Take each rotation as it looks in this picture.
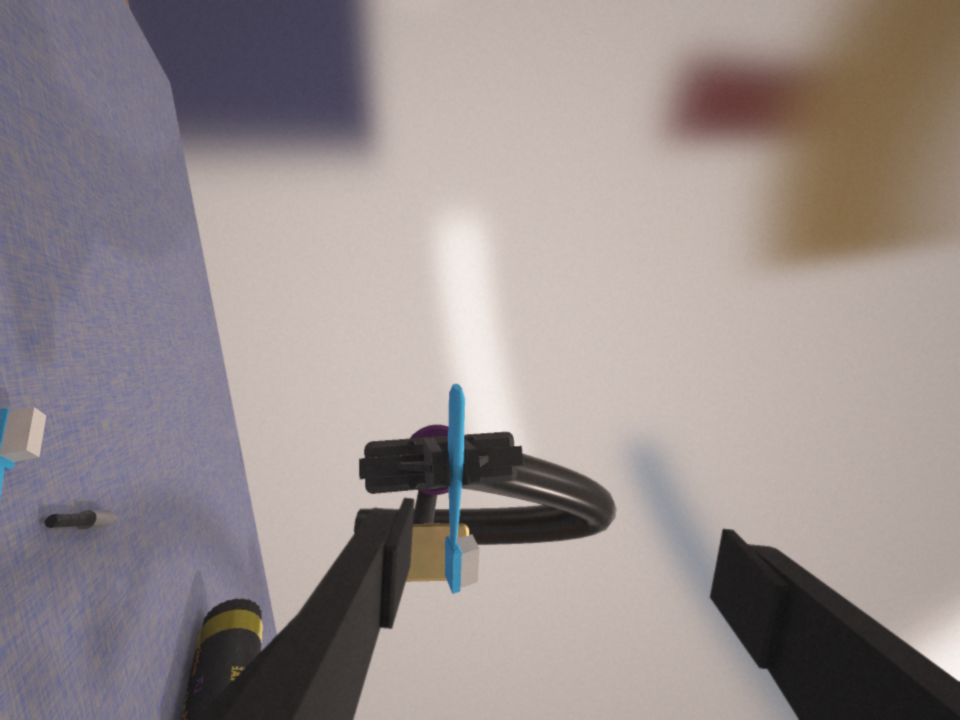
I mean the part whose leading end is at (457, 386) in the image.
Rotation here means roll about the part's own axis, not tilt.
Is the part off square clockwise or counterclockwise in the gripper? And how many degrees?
13 degrees counterclockwise

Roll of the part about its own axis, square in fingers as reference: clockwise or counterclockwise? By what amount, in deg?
13 degrees counterclockwise
